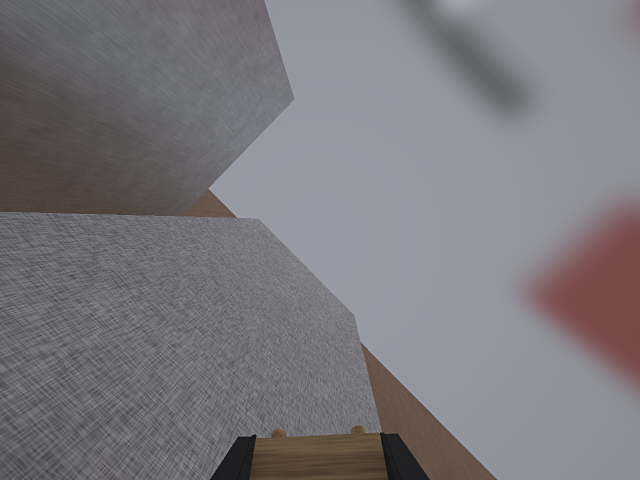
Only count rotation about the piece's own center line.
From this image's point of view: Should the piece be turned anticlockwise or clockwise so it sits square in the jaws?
Clockwise
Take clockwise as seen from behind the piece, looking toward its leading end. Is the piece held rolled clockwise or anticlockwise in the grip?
Anticlockwise
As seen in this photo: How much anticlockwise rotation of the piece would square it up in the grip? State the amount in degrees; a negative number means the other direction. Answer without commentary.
-3
